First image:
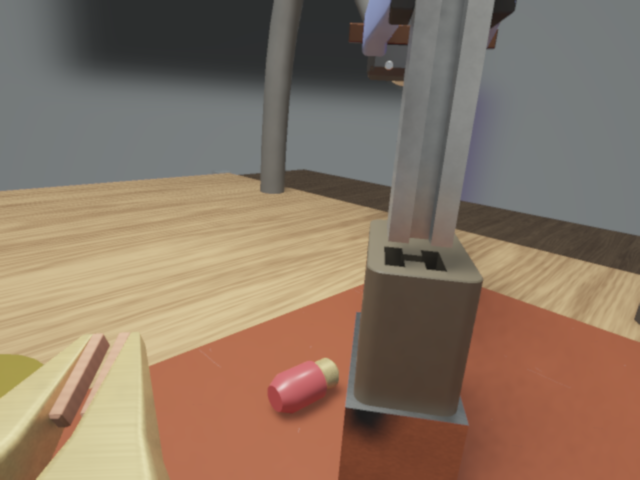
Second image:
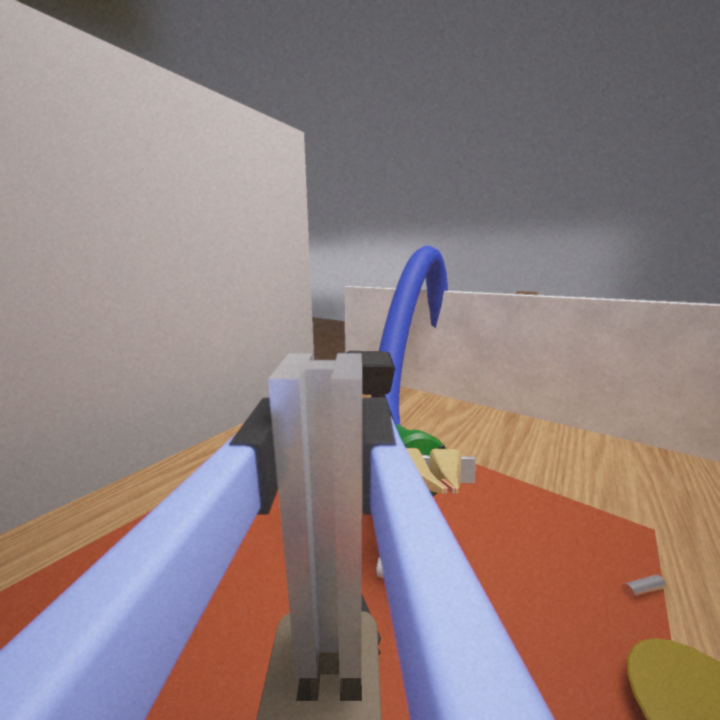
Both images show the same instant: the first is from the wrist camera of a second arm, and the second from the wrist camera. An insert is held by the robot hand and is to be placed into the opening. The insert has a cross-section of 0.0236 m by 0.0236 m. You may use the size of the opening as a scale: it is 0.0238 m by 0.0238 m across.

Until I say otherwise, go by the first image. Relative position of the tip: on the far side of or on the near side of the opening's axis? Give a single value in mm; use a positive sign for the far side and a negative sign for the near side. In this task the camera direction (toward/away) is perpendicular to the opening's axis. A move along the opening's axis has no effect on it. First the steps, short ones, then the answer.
The first image: tip at (417, 235), opening at (413, 258)
The second image: tip at (331, 640), opening at (331, 661)
Let g be the gap along the axis, d the offset away from the first image's camera, and s the offset to the right in the first image
s ≈ 0.2 mm
In the first image it looks 9.2 mm out along the axis: 0.95 g + 0.33 d = 9.2
In the second image it looks 6.1 mm out along the axis: 0.49 g - 0.84 d + 0.22 s = 6.1
Solving: g = 10.1 mm, d = -1.3 mm
Answer: -1.3
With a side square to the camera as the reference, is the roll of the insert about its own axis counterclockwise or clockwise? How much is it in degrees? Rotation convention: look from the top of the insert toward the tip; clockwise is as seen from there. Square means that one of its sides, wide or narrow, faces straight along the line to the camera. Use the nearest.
counterclockwise, 7 degrees
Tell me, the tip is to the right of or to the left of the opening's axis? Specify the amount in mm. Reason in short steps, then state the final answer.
Tip at (417, 235), opening at (413, 258)
Gap along the axis ≈ 10.1 mm
Pushed straight in, it lands at (413, 259)
Its miss has a component of 0.5 px right
Scale that way ≈ 2.49 px/mm
Offset = 0.5 / 2.49 = 0.2 mm
Answer: right, 0.2 mm
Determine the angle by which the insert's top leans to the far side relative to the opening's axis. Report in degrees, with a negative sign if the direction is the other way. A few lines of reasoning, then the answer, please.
If it were straight, the insert would be seen about 74° from end-on
It's seen about 74° from end-on
Its top leans 74 - 74 = 0°
Answer: 0
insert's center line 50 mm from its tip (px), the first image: (435, 105)
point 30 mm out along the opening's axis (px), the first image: (423, 186)
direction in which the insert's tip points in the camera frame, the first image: [-0.06, 0.95, 0.31]
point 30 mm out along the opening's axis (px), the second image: (329, 606)
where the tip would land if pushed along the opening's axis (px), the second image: (331, 657)
